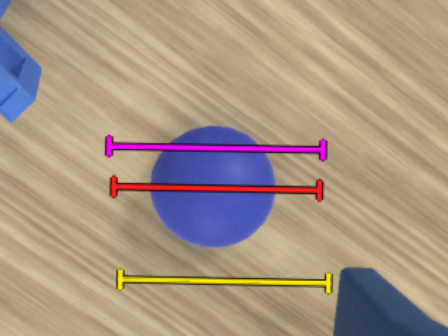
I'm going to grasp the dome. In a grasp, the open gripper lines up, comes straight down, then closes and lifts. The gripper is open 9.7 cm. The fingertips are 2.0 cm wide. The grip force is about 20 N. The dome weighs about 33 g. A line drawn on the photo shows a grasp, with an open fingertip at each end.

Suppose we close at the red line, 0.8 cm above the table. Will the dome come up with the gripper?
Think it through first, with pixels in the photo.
Open fingertips: [113, 186] and [319, 190]
Way in: clear.
The fingers overlap it by 2.2 cm from their tips.
Width at the pads: 5.6 cm
Once gripped, the pads press on it about 15° from head-on.
Weight: about 33 g
Center of mass: [216, 193], 0.1 cm horizontally from the middle of where it's gripped
The pads can hold that.
Answer: Yes
